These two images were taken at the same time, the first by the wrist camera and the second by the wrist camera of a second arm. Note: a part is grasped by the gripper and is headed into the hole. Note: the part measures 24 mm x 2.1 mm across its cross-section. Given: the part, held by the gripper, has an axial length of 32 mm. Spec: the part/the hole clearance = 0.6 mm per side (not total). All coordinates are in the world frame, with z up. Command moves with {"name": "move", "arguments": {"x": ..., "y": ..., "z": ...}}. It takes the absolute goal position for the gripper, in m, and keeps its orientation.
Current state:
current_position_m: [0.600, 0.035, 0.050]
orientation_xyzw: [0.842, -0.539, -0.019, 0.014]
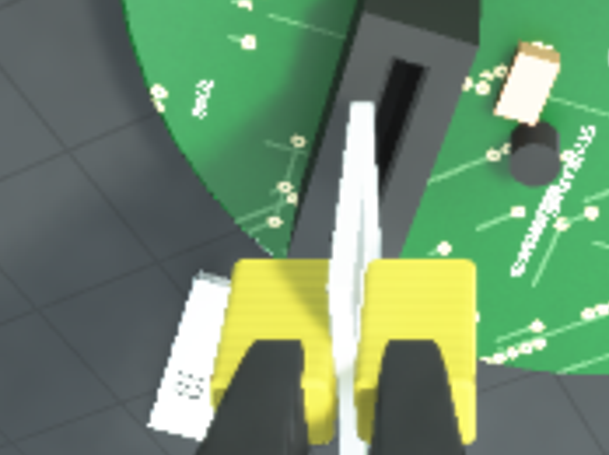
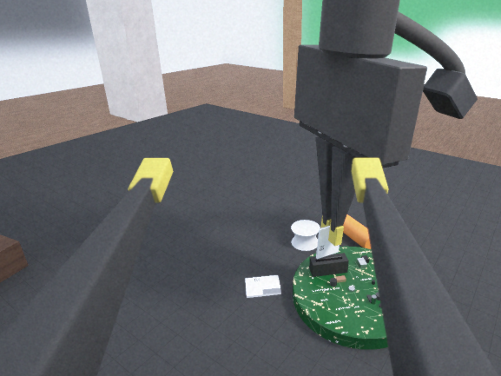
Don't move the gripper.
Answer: {"name": "move", "arguments": {"x": 0.600, "y": 0.035, "z": 0.050}}
